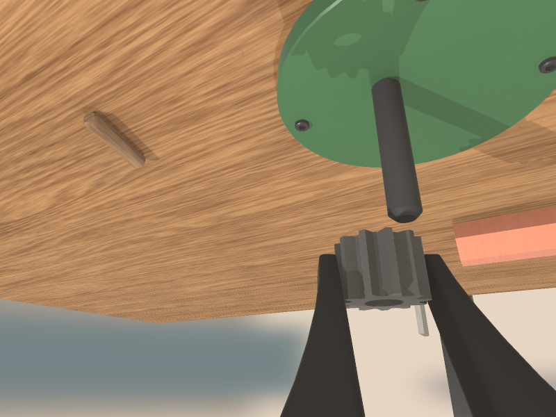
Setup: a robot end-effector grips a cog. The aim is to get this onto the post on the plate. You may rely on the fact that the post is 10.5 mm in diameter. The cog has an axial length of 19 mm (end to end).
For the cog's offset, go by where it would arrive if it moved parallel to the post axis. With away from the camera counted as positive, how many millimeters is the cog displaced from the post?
2.2 mm

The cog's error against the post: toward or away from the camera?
Away

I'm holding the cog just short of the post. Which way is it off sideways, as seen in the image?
Left.

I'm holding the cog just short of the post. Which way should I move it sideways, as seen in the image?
Right.
